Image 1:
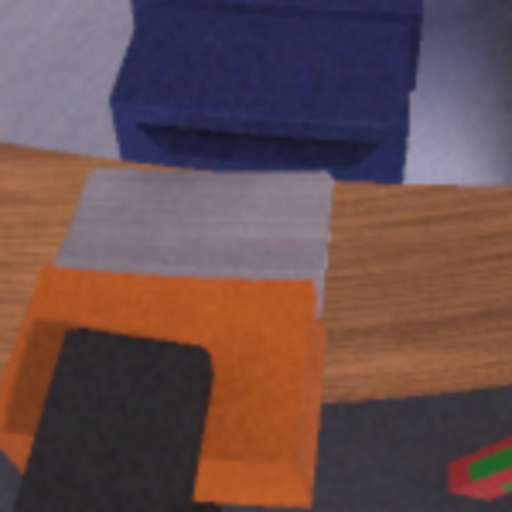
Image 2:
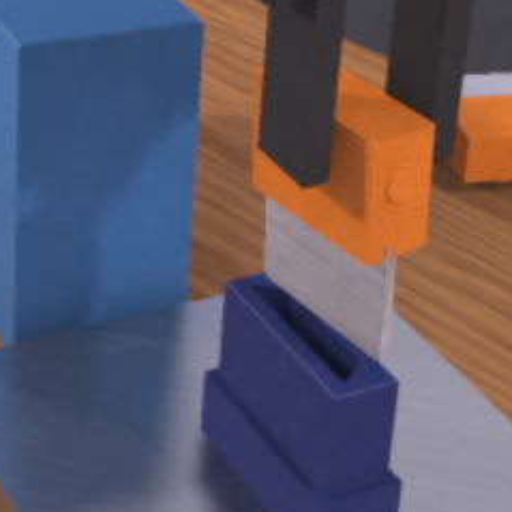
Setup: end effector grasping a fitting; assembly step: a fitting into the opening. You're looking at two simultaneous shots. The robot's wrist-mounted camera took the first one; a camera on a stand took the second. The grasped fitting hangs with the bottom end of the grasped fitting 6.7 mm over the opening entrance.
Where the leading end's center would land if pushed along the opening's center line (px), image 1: (219, 149)
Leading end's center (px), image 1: (212, 185)
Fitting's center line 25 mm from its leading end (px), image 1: (178, 333)
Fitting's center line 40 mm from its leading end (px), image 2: (341, 120)
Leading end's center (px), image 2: (331, 312)
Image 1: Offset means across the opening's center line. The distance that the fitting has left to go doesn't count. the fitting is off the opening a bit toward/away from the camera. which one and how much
away, 2 mm
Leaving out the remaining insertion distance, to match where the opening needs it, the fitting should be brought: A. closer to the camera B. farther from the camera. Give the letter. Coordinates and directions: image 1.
A
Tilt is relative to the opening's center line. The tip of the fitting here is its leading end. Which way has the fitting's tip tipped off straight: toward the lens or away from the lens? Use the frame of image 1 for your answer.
Away from the lens, by 3.0°.
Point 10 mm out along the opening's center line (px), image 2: (313, 282)
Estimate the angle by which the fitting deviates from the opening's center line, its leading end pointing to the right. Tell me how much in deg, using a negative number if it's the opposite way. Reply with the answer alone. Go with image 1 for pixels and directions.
0.6
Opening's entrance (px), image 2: (309, 328)
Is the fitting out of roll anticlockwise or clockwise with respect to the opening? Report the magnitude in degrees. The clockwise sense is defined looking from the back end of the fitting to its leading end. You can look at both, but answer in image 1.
Anticlockwise, 7.6°
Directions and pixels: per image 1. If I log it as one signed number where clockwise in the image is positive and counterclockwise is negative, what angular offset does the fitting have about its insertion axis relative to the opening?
-7.6°
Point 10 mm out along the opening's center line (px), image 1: (248, 203)
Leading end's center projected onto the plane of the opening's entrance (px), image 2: (328, 342)
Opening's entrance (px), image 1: (257, 148)
